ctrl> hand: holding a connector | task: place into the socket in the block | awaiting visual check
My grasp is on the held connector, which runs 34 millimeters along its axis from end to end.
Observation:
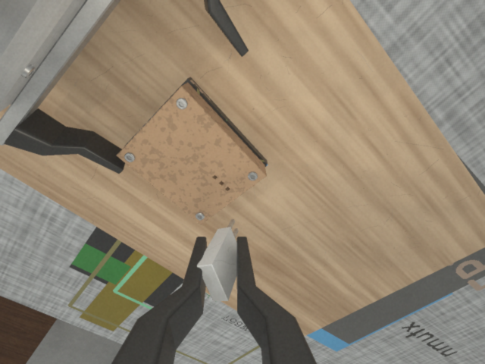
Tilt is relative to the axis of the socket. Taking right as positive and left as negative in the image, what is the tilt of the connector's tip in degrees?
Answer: 14°
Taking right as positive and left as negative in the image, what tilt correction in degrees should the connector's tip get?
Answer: -14°
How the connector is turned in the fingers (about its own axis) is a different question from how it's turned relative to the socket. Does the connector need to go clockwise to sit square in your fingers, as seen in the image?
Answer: Yes
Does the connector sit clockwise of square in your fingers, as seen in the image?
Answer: No
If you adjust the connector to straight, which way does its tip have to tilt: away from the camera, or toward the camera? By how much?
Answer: Toward the camera, 5 degrees
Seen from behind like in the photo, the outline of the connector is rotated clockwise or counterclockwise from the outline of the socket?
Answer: clockwise
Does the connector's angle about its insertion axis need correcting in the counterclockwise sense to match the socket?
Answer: Yes.
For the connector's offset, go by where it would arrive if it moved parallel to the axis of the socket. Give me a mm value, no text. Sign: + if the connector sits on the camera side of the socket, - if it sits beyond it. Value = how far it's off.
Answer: -9.2
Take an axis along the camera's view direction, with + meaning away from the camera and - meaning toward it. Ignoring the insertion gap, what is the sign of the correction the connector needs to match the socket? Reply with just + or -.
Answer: -
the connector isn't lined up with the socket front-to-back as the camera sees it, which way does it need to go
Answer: forward, toward the camera
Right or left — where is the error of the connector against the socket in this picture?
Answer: Right
